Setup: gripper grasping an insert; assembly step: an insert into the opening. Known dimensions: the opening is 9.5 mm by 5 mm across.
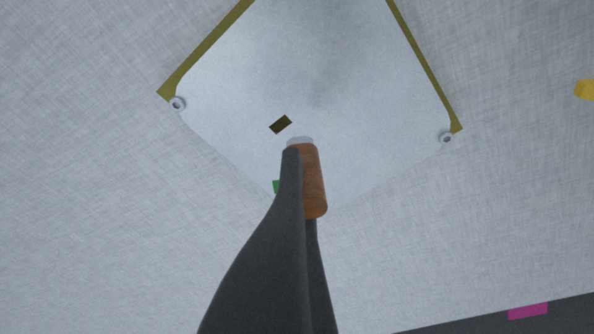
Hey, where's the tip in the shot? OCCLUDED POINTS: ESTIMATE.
(299, 139)
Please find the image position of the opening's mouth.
(280, 124)
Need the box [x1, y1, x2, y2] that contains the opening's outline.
[268, 114, 292, 134]
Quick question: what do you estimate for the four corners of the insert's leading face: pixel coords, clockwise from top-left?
(292, 137), (305, 135), (306, 141), (293, 142)
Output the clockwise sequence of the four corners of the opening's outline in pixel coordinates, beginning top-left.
(268, 127), (284, 114), (292, 122), (276, 134)
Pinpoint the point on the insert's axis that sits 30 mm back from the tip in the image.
(304, 195)
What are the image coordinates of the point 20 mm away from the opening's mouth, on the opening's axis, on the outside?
(277, 150)
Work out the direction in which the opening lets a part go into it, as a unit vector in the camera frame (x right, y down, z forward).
[0.01, -0.60, 0.80]
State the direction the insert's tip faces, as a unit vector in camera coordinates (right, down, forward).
[-0.03, -0.59, 0.81]
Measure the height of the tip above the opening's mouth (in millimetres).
19.7 mm
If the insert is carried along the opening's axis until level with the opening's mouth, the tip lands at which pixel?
(299, 114)
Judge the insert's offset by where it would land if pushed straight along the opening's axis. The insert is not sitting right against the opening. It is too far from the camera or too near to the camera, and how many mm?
Too near to the camera, by 5.2 mm.
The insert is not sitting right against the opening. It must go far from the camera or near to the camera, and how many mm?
Far from the camera, by 5.2 mm.
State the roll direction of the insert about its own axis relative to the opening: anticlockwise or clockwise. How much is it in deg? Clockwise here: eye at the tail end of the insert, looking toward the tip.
clockwise, 34°
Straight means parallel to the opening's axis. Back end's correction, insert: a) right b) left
b
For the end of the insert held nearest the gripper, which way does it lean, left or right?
right
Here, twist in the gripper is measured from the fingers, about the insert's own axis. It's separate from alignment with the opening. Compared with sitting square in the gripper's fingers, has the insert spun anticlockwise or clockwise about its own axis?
clockwise
